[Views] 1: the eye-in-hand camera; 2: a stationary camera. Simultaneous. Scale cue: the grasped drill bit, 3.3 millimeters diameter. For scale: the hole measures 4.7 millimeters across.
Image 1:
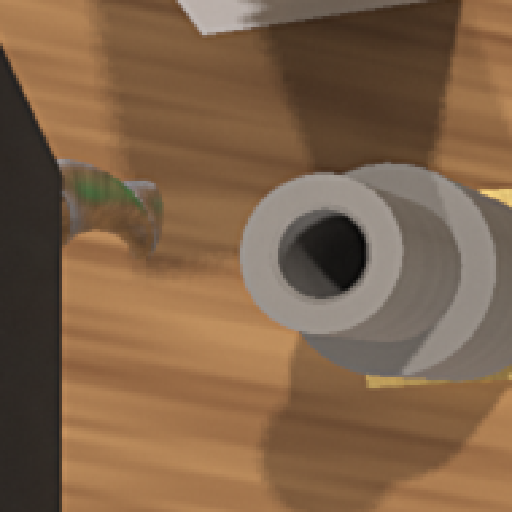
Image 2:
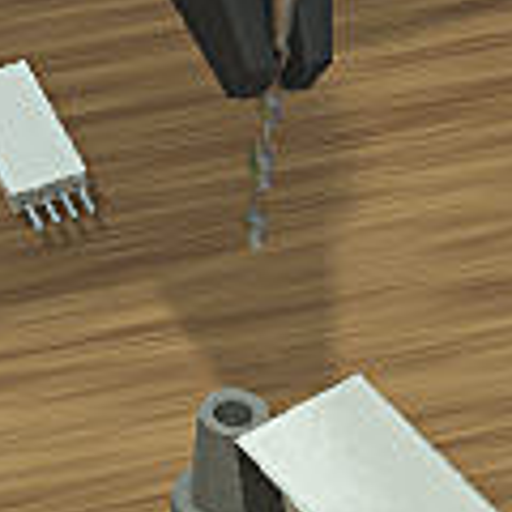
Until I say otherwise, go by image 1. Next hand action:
It's lined up and straight, so guide it straight in.
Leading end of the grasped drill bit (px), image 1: [144, 221]
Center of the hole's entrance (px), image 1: [321, 253]
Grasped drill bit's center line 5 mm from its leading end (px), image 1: [98, 210]
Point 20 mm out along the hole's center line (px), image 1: [189, 222]
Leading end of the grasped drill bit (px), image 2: [252, 242]
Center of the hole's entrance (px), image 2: [234, 412]
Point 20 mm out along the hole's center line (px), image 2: [249, 283]
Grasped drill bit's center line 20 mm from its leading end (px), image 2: [269, 100]
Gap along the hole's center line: 2.58 cm
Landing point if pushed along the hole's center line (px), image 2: [231, 410]
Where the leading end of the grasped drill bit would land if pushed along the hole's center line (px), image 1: [323, 261]
